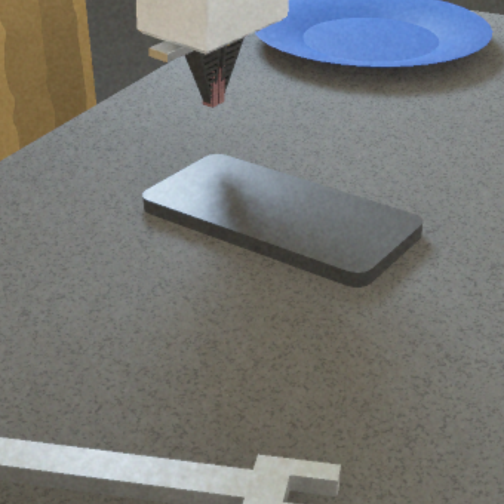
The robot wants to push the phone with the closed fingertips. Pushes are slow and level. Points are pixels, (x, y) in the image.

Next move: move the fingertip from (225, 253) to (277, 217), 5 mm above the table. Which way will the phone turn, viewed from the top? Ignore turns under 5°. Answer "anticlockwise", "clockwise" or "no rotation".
no rotation

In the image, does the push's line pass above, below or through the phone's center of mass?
Through it

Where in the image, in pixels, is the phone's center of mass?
(280, 213)

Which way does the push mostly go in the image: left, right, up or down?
right
